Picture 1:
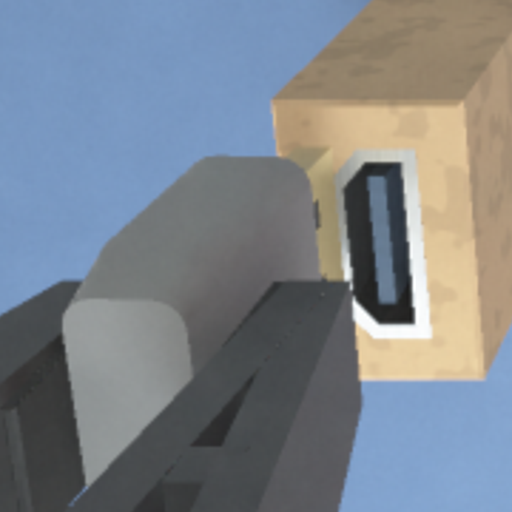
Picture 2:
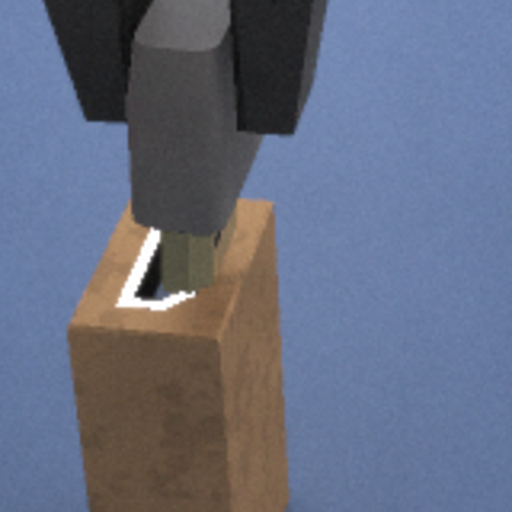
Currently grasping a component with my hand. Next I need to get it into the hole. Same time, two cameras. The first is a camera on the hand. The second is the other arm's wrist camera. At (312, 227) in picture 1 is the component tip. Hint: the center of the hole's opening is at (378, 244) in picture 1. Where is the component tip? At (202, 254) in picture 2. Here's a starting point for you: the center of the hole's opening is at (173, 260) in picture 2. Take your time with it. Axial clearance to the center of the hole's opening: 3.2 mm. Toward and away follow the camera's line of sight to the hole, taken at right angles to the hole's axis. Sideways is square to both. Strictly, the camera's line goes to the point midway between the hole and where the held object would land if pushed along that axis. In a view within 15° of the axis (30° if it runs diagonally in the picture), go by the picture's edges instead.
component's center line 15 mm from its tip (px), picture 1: (228, 323)
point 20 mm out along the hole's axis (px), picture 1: (288, 375)
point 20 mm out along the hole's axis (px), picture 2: (159, 88)
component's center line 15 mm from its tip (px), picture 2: (199, 123)
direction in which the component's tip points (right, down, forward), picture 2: [0.01, 0.83, 0.56]
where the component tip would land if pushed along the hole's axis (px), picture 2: (204, 280)
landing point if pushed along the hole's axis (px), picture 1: (326, 210)
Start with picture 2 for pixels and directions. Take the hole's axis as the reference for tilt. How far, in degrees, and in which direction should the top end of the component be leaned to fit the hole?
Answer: 2° to the left
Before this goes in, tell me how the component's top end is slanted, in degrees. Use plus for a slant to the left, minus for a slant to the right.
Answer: -2°
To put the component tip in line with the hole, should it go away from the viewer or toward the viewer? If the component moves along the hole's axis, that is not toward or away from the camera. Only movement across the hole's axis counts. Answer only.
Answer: away
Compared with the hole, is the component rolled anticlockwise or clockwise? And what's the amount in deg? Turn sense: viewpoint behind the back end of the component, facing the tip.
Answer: 0 degrees
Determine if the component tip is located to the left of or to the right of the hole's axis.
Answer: right
